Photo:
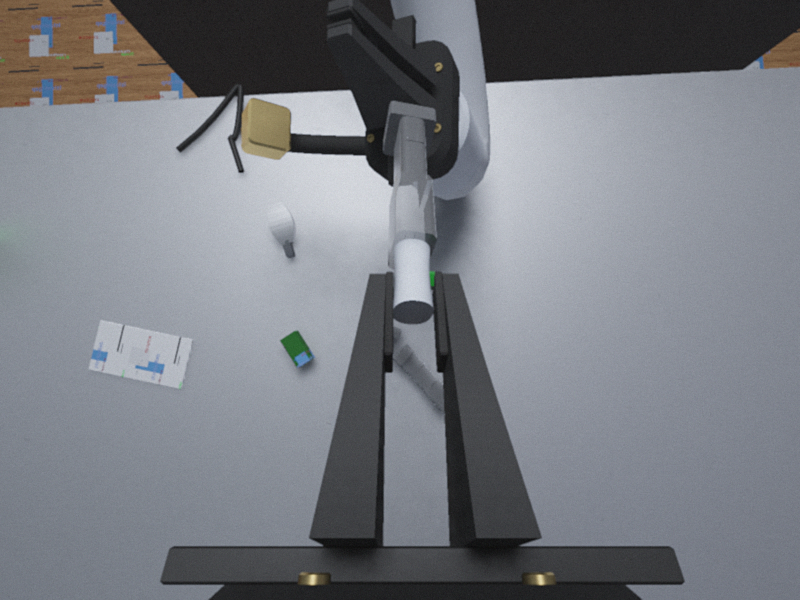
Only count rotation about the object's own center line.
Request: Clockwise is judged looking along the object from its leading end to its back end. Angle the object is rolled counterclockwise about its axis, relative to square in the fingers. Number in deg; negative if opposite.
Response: 10.8
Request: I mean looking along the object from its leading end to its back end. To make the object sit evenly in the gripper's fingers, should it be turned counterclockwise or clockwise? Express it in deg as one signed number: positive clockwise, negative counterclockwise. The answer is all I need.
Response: 10.8
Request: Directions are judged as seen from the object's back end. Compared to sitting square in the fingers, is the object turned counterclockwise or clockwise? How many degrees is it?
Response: 10.8° clockwise
